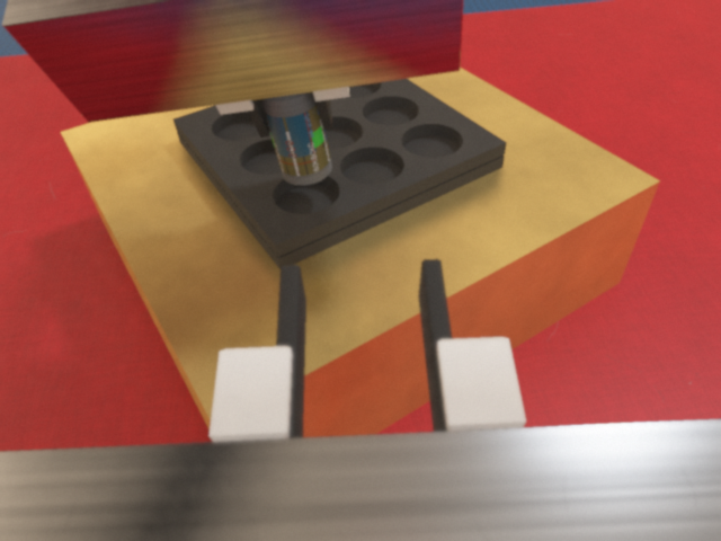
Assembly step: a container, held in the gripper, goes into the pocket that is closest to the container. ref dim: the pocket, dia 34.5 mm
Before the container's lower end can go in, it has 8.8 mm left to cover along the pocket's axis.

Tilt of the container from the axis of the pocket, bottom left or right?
Right

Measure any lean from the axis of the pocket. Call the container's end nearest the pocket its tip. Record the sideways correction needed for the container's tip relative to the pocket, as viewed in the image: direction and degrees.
Left, 5°
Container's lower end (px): (308, 173)

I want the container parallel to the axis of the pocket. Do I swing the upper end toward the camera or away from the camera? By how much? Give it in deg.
Toward, 2 degrees

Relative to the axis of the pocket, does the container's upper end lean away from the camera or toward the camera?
Away
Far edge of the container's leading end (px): (306, 162)
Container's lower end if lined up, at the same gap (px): (304, 178)

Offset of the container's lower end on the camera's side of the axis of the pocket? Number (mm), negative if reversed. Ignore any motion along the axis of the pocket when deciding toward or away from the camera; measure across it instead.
-3.9

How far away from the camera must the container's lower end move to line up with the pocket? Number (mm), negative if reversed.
-3.9
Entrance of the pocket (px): (306, 192)
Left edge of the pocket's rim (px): (272, 196)
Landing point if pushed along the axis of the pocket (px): (309, 187)
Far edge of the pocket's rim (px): (303, 172)
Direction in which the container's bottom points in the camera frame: [0.13, 0.72, 0.68]
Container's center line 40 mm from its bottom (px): (290, 100)
